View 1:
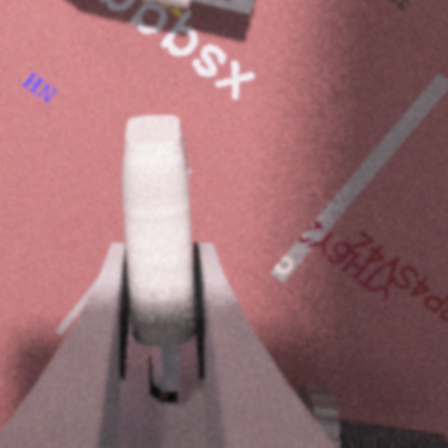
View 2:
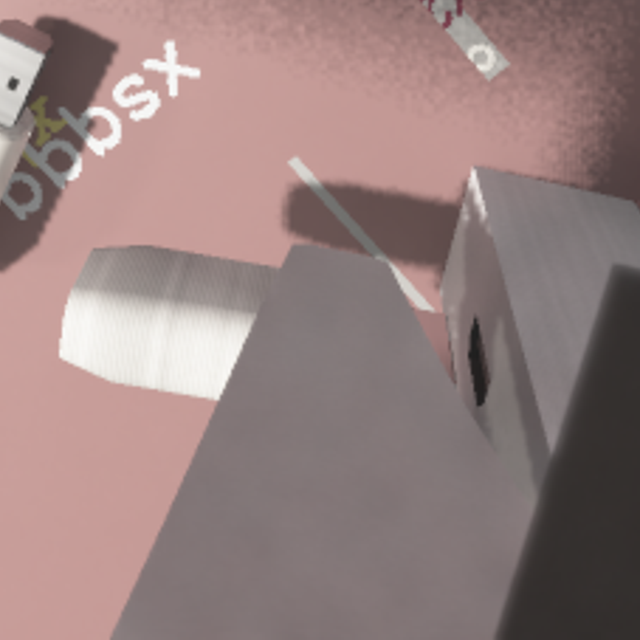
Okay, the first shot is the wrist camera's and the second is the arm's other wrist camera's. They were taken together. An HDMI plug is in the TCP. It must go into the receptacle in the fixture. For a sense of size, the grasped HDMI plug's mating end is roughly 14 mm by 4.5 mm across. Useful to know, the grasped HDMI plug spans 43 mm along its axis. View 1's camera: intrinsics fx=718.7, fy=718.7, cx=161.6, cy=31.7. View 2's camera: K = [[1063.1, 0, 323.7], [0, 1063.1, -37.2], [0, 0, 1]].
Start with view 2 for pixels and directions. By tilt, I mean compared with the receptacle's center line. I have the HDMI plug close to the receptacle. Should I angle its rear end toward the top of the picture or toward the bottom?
Top
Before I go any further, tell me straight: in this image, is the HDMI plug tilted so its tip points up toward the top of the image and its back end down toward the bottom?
Yes
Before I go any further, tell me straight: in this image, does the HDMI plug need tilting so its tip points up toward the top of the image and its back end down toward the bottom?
No
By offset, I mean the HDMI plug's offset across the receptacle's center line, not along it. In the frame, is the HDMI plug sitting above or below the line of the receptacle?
Below
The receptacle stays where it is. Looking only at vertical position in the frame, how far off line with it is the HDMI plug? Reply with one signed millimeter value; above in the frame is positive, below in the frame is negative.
-0.9 mm
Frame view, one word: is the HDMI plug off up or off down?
down
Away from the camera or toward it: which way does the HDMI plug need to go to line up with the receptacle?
away
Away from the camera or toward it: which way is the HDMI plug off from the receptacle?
toward
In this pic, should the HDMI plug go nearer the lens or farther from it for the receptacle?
Farther
